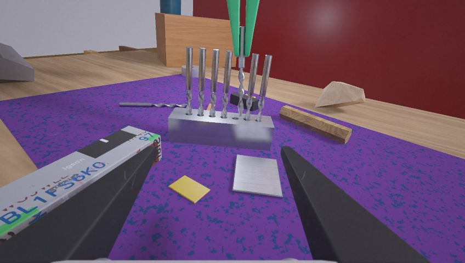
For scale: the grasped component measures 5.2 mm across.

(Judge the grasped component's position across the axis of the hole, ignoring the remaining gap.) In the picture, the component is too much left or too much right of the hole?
Too much right
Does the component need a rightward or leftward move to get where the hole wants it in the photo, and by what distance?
Leftward, 4 mm
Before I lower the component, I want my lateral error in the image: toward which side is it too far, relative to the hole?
The right.
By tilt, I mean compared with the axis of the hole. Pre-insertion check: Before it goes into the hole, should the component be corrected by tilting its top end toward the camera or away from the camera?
Its top end should be tilted 20° toward the camera.
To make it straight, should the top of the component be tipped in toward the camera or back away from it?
It should be tipped 20 degrees in toward the camera.
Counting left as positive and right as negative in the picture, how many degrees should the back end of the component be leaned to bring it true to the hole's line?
-5°
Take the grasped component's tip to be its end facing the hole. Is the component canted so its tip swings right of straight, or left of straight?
Right
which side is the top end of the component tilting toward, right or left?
left
